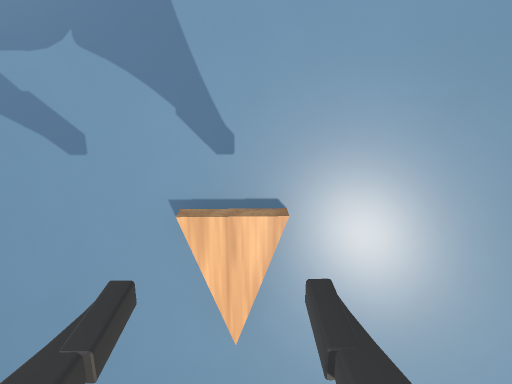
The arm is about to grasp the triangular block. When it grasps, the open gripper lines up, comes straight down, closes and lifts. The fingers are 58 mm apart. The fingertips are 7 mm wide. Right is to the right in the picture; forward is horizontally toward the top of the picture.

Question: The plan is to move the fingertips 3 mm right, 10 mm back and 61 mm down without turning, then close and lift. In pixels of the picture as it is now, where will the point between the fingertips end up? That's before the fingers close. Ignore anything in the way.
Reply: (235, 244)

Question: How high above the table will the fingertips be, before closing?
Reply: 18 mm

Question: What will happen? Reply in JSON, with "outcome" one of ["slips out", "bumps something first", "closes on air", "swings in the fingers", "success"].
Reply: {"outcome": "closes on air"}
